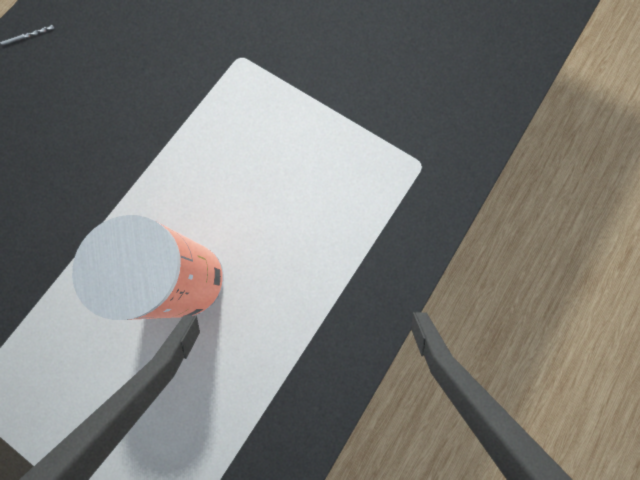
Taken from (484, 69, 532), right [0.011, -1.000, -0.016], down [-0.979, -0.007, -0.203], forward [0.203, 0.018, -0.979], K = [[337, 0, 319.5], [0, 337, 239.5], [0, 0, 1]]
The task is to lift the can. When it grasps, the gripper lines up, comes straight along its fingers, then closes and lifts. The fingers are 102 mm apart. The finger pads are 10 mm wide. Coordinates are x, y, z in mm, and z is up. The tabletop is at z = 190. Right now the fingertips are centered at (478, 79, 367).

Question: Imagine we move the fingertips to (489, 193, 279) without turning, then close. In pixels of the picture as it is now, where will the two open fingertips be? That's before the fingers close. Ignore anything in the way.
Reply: (90, 302) and (227, 300)

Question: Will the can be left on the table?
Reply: Yes

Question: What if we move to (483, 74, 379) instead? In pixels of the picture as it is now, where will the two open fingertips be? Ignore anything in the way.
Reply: (199, 314) and (428, 311)

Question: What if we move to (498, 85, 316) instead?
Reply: (220, 288) and (379, 286)

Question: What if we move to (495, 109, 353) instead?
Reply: (154, 289) and (346, 286)

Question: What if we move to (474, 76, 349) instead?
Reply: (214, 330) and (407, 328)
